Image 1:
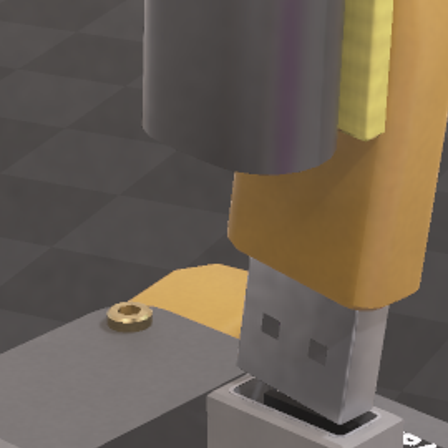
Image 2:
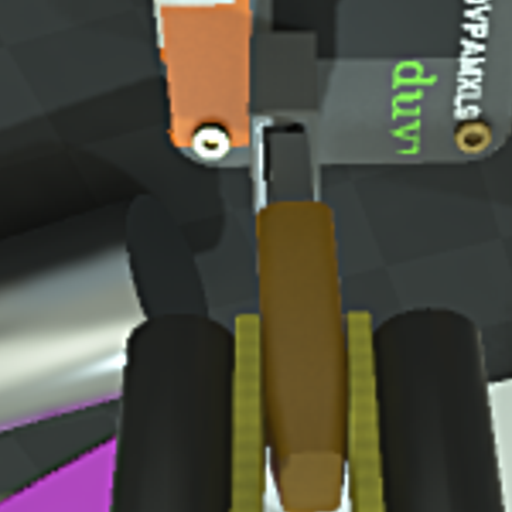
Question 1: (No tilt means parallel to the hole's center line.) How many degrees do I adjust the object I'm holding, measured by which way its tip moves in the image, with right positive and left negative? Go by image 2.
2°

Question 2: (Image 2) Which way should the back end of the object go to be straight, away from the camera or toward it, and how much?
Toward the camera, 7 degrees.
